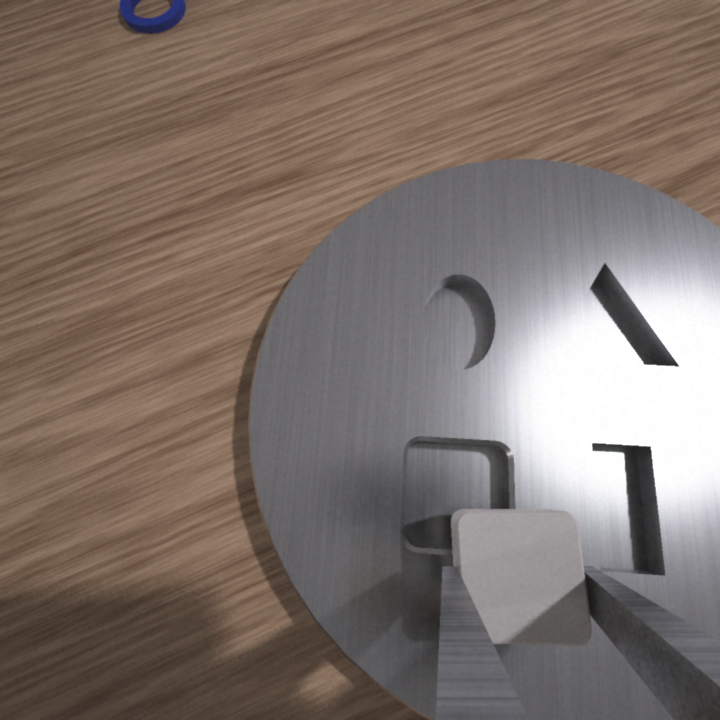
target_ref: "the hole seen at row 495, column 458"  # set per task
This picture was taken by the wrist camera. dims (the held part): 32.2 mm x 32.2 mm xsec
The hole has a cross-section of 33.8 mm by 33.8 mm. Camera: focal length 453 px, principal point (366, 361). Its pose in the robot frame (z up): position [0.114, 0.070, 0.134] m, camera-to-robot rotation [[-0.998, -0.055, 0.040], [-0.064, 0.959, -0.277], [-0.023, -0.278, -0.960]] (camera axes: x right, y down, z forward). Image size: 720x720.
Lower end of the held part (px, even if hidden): (506, 563)
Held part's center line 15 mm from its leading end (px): (515, 571)
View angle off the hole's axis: 10°
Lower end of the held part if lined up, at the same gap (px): (459, 495)
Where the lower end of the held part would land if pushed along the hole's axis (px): (504, 563)

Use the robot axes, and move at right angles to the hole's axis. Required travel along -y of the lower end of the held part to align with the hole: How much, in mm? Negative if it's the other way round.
+19.4

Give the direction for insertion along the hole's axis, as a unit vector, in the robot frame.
[0.00, 0.00, -1.00]

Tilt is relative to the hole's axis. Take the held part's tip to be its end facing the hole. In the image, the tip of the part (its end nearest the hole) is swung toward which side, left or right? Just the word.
right

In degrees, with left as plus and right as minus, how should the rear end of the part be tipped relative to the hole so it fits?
-5°

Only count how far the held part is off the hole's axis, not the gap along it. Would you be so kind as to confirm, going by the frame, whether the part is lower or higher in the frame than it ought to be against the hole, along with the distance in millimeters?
Lower, 20.3 mm

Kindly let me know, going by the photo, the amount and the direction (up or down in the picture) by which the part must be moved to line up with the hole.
Up, 20.3 mm

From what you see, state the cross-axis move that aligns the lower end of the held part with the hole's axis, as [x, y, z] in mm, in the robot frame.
[14.6, -19.4, 0.0]

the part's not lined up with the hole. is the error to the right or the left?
to the right

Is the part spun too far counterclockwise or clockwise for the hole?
Counterclockwise

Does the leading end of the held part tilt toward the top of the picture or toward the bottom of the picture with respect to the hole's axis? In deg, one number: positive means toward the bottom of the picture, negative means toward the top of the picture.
+1

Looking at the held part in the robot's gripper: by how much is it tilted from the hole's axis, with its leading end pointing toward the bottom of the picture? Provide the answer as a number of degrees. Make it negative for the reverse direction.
+1

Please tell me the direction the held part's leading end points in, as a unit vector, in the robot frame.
[-0.09, 0.01, -1.00]
